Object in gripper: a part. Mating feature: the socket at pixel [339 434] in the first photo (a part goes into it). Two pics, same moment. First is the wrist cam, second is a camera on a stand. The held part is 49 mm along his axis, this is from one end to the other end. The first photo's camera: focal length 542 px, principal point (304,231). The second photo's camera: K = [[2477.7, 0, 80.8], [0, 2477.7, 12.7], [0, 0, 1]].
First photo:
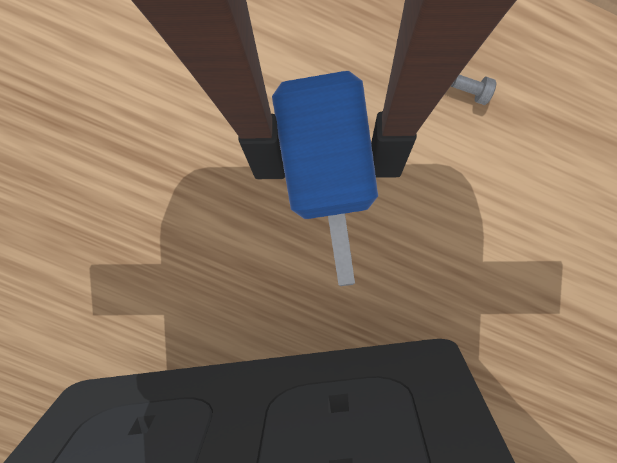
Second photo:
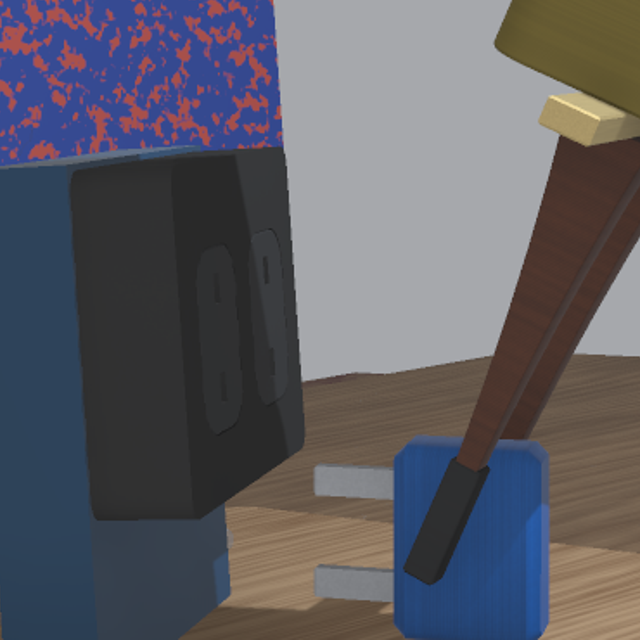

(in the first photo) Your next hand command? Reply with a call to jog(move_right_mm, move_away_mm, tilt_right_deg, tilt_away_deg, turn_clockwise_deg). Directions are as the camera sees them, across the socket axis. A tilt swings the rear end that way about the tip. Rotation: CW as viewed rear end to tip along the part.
jog(-6.9, -41.4, 1, -4, 0)
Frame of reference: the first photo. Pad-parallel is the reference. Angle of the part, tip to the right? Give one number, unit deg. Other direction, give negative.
+8
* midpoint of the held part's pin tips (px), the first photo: (345,270)
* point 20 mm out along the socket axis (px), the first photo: (326,346)
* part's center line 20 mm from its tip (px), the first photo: (334,197)
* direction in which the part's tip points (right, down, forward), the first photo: [0.16, 0.97, 0.19]
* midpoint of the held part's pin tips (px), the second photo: (315,529)
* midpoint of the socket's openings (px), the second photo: (220,338)
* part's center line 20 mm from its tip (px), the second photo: (406,535)
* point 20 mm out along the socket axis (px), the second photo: (307,335)
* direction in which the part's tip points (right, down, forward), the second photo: [-0.95, 0.00, 0.30]
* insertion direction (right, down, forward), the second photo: [-0.95, 0.07, 0.31]
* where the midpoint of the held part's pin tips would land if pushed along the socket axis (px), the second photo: (227,530)
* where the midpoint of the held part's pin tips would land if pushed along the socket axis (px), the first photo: (355,337)
